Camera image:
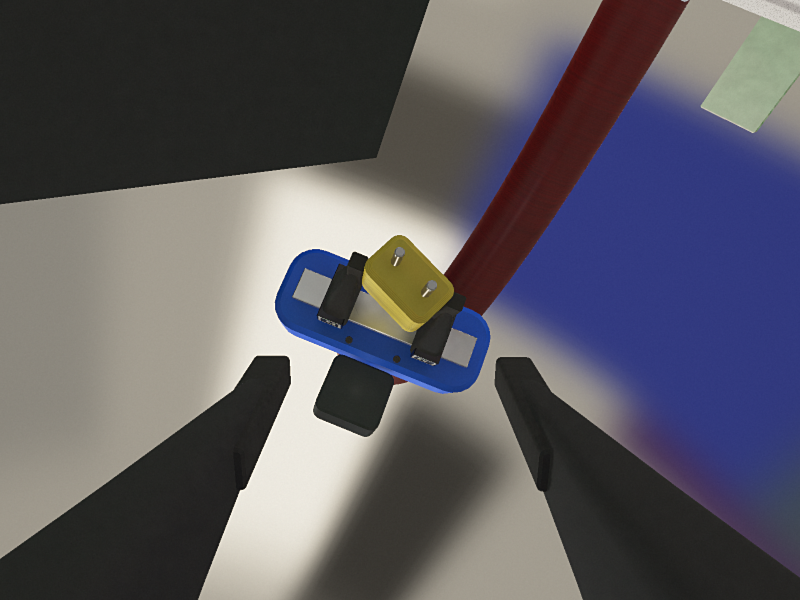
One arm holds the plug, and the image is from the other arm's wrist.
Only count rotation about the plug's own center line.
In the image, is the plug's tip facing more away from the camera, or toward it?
Toward

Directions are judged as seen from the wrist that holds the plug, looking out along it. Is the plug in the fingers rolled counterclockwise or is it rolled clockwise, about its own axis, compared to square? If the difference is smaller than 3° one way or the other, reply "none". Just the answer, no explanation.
Counterclockwise

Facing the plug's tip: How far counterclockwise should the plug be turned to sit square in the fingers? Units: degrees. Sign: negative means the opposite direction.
25
